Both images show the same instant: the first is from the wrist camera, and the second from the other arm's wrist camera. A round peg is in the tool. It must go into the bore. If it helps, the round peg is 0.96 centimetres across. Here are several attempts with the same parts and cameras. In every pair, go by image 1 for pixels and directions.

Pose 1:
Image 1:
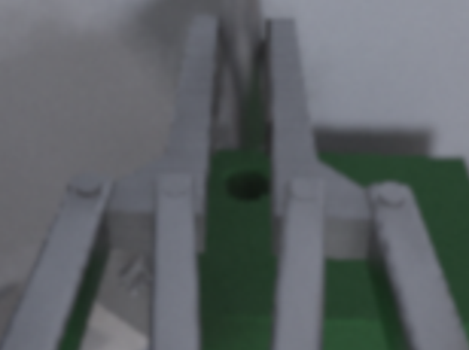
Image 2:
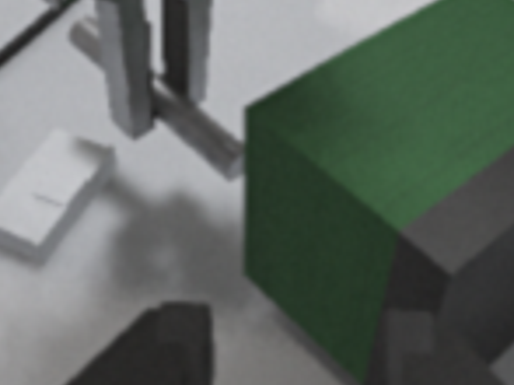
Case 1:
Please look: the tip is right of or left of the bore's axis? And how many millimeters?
left, 0.1 mm
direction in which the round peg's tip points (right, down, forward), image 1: [0.06, 0.82, 0.57]

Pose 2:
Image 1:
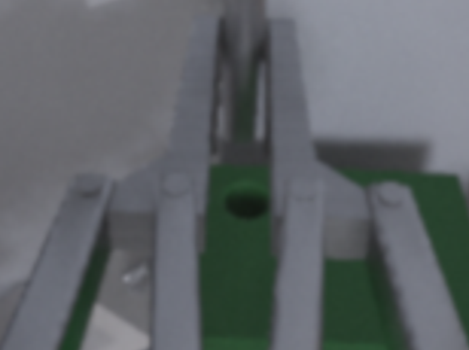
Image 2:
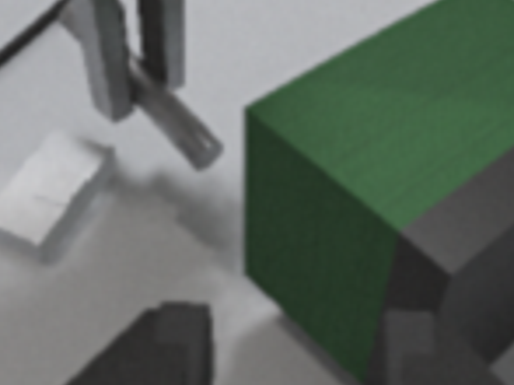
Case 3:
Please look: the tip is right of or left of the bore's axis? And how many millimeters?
left, 2.8 mm
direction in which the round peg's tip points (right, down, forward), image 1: [-0.03, 0.76, 0.65]

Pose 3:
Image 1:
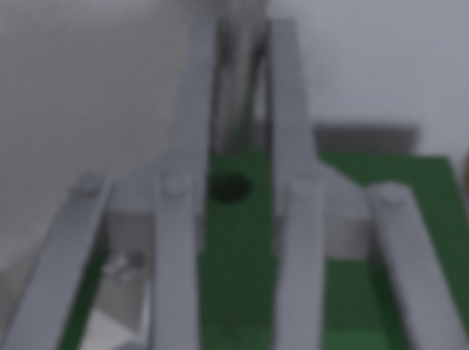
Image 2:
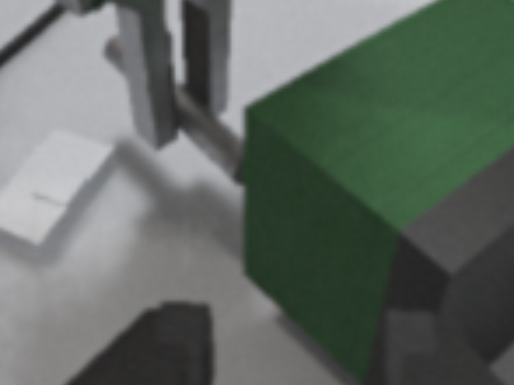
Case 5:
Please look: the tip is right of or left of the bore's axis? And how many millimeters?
right, 1.0 mm
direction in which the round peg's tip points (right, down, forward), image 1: [-0.09, 0.87, 0.48]
